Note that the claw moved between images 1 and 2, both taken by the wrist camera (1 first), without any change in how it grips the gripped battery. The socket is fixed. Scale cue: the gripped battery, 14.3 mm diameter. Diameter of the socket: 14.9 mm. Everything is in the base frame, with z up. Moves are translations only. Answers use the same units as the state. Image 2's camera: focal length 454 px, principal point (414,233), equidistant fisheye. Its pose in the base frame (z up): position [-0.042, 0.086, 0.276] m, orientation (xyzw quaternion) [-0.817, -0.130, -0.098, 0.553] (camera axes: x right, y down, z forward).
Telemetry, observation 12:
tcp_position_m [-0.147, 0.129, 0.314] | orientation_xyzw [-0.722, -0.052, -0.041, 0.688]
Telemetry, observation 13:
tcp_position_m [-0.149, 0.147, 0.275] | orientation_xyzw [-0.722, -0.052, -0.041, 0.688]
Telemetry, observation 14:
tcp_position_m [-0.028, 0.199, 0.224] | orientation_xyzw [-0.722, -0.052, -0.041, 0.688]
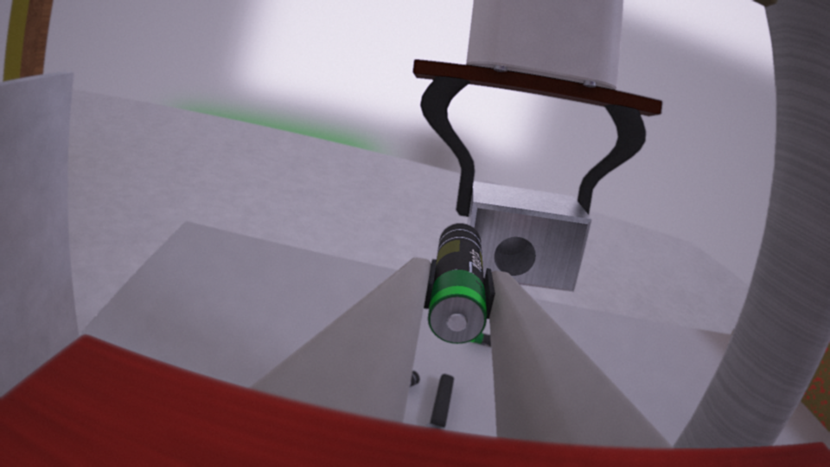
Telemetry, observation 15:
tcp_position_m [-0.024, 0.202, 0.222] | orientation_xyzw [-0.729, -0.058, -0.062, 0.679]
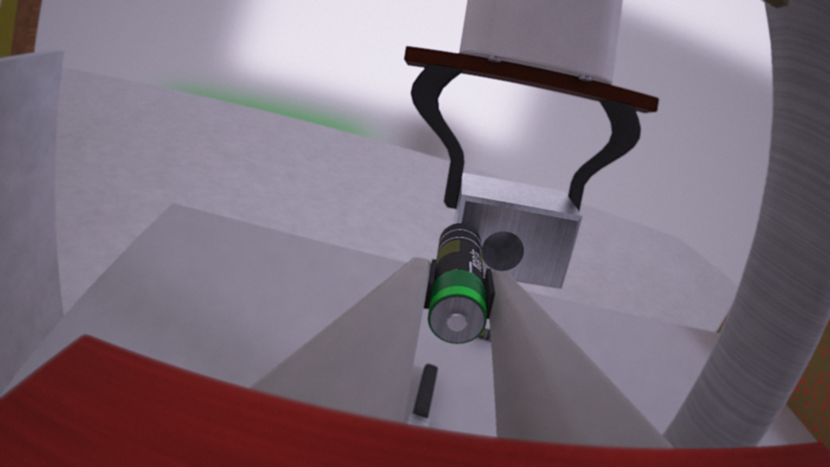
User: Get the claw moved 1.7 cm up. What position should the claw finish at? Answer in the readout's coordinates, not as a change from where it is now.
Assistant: [-0.024, 0.202, 0.239]
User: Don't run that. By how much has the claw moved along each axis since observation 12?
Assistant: [0.123, 0.073, -0.092]
